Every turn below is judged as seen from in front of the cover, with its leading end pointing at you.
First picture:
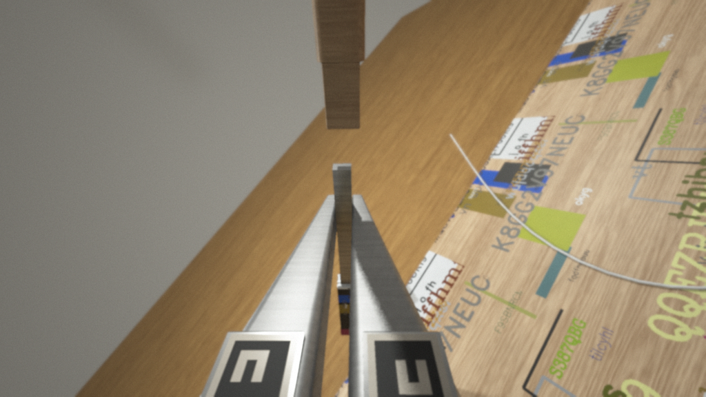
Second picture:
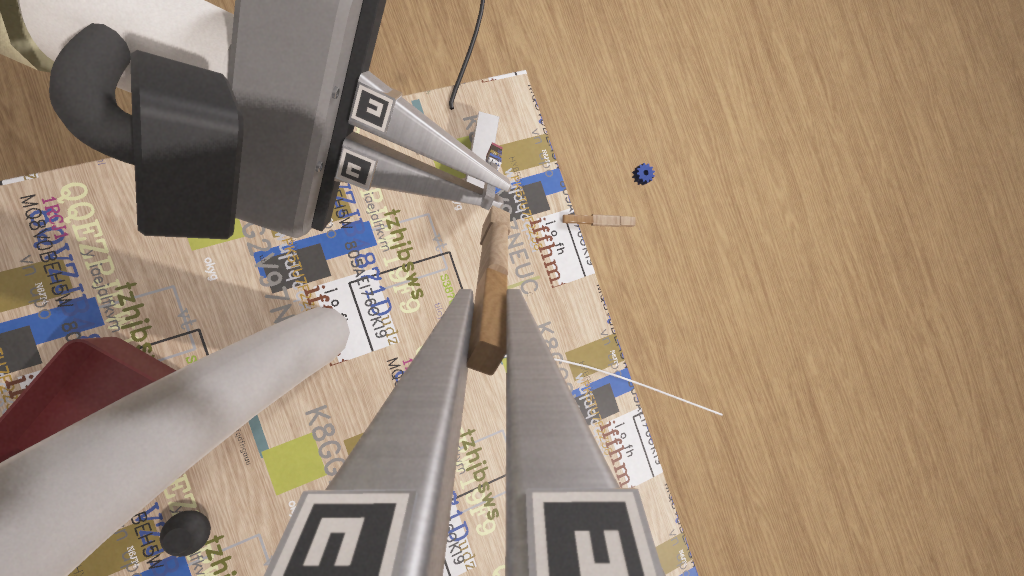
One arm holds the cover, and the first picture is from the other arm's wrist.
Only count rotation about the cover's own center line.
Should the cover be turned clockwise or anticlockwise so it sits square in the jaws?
clockwise
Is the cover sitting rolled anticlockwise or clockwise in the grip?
anticlockwise
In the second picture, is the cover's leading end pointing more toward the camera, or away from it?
away
